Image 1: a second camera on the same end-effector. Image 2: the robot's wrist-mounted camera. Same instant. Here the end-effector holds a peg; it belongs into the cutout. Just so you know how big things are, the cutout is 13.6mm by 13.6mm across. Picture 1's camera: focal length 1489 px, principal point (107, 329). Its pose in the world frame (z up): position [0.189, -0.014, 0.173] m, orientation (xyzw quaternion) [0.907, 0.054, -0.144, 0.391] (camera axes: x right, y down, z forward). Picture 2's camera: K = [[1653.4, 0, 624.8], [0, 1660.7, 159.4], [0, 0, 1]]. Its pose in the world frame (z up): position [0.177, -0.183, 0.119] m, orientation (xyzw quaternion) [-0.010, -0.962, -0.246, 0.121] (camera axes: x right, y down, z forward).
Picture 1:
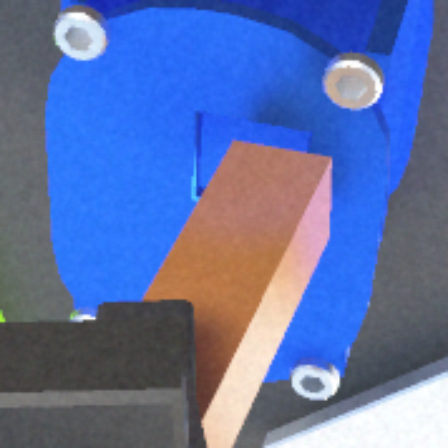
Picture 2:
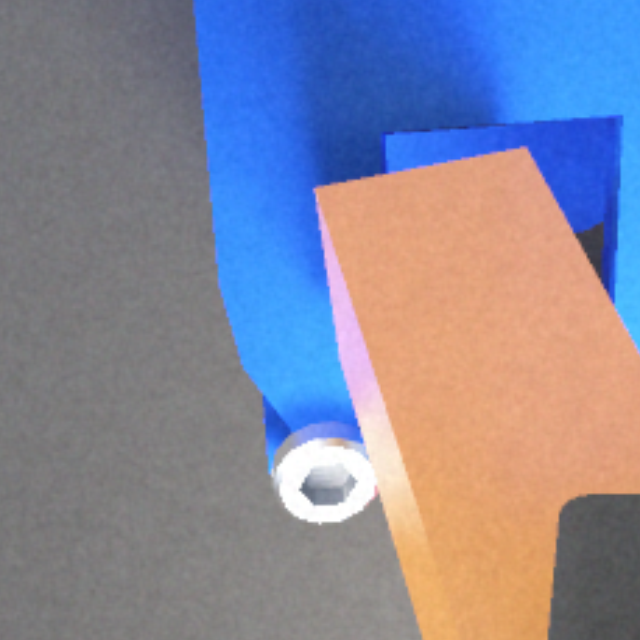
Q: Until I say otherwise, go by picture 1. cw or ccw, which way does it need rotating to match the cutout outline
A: cw
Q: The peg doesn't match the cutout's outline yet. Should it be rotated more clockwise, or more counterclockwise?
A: It should be rotated more clockwise.
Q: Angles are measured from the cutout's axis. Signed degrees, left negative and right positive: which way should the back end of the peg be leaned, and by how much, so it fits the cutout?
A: +5°
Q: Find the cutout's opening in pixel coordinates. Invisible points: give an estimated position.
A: (249, 167)
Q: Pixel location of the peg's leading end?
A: (282, 189)
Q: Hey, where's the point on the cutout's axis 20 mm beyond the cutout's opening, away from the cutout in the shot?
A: (207, 276)
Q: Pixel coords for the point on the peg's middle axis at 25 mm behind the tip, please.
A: (212, 323)
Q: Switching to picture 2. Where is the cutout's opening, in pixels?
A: (503, 229)
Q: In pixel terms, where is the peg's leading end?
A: (431, 256)
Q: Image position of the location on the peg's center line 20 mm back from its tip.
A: (523, 480)
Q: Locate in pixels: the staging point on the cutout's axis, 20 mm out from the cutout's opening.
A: (573, 434)
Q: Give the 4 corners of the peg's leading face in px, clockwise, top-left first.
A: (314, 187), (526, 146), (538, 318), (340, 361)
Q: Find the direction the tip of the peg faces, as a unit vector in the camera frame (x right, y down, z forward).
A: [-0.32, -0.49, 0.81]
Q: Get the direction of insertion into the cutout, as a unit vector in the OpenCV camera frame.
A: [-0.24, -0.47, 0.85]
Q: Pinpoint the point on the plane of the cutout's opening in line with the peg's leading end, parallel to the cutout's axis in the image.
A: (425, 233)
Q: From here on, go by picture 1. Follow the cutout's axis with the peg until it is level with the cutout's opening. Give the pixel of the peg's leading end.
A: (286, 175)
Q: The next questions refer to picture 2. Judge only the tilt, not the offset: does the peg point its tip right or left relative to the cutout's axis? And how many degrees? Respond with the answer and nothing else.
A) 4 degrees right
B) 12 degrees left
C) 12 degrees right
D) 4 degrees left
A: D
